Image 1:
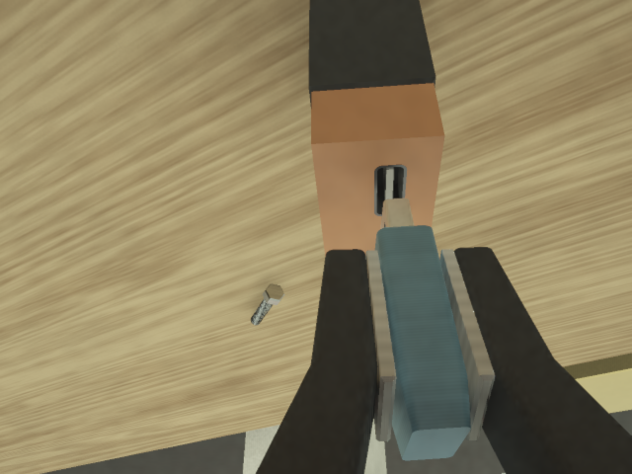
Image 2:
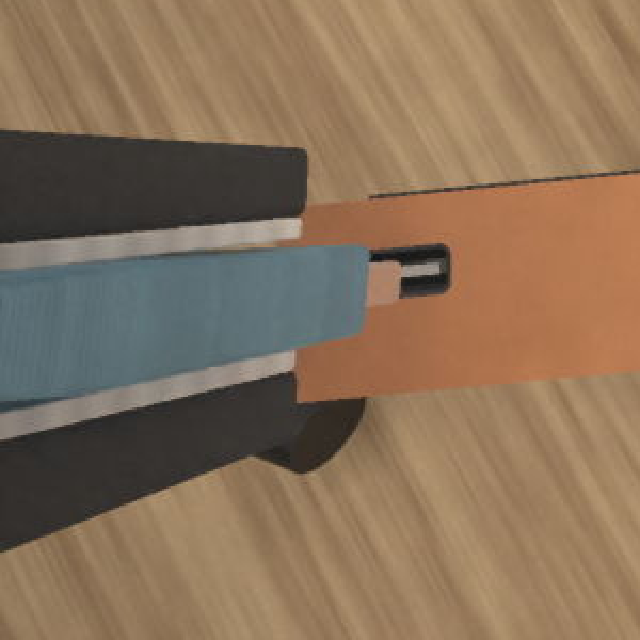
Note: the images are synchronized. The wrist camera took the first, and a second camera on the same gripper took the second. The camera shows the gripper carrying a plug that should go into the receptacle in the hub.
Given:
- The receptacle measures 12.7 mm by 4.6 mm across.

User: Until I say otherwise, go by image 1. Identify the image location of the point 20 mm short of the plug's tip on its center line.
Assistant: (412, 325)
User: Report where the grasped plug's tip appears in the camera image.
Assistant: (393, 221)
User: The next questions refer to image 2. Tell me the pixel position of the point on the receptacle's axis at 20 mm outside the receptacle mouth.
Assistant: (228, 308)
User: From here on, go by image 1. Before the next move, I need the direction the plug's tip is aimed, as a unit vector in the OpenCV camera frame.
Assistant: [-0.06, -0.80, 0.60]
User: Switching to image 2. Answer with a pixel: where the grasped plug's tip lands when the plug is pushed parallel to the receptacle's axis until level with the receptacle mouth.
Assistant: (390, 273)
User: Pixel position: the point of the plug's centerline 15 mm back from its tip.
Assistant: (211, 302)
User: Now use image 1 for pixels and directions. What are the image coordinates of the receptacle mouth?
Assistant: (389, 191)
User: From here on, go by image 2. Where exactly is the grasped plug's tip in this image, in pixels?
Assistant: (343, 283)
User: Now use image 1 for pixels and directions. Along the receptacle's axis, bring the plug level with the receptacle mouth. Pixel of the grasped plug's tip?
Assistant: (389, 191)
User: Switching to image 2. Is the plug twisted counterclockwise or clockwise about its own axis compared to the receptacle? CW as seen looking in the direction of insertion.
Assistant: Clockwise
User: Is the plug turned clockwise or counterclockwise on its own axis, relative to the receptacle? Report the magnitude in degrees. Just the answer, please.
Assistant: 3.3° clockwise
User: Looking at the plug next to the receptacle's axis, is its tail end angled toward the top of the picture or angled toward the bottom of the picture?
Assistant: Up
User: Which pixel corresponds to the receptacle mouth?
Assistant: (390, 273)
